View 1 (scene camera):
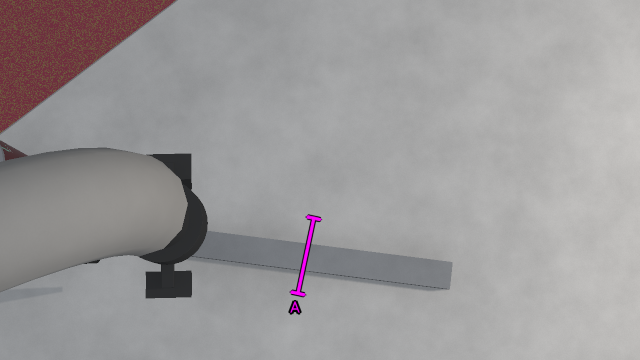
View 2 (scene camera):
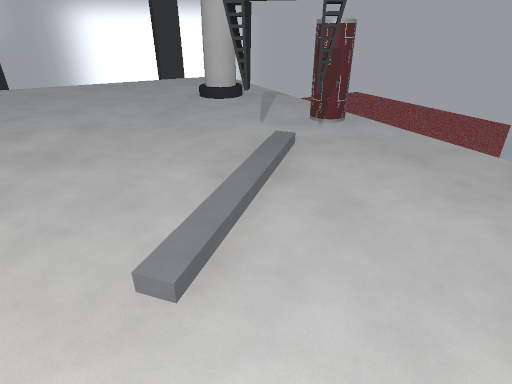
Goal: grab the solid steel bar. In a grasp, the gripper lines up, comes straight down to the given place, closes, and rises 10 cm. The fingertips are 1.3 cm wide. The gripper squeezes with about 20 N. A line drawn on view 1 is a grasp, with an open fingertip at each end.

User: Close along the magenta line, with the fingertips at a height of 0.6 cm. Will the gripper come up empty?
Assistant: No.

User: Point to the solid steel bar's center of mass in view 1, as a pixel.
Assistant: (304, 257)
